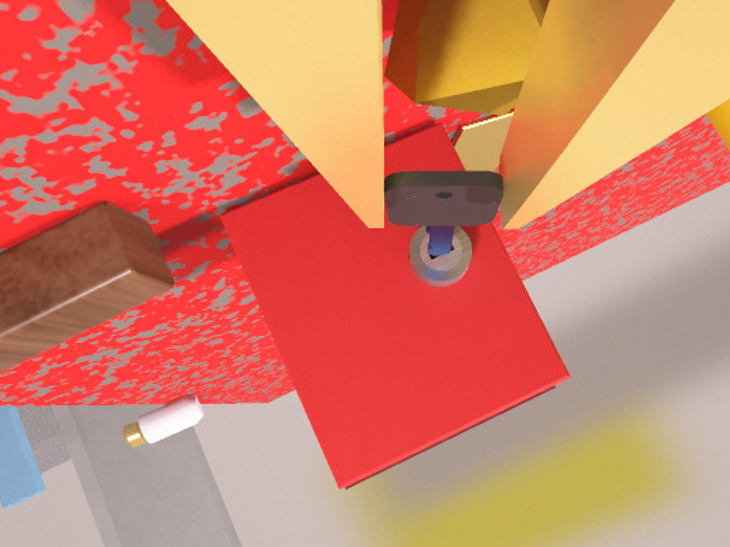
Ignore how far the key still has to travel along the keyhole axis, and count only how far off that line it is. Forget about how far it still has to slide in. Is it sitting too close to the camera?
Yes
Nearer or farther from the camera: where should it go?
farther
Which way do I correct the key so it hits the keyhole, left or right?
right
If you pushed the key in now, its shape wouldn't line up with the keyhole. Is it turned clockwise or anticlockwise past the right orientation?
It's turned clockwise past it.
